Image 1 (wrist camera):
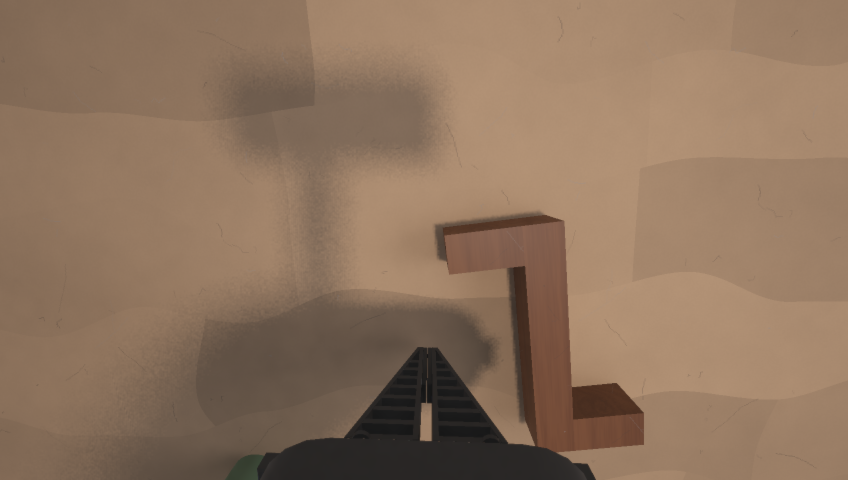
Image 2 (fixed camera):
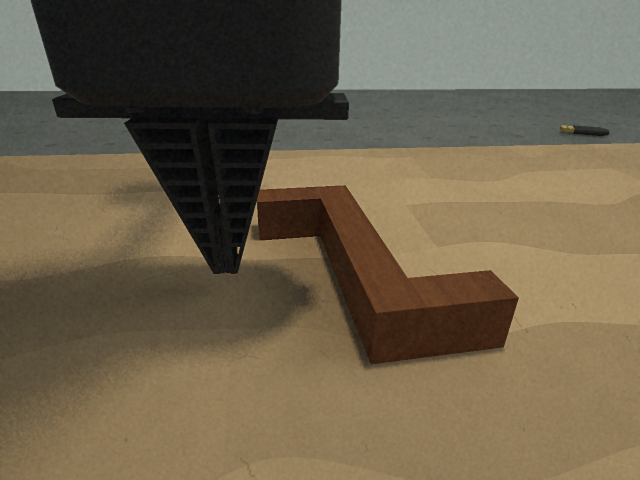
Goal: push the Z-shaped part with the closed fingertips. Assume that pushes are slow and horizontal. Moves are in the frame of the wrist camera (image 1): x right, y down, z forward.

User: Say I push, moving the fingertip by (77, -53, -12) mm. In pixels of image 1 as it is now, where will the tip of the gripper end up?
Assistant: (599, 247)

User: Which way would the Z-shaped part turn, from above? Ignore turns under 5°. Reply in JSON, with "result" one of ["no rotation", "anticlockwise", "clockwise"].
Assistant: {"result": "clockwise"}
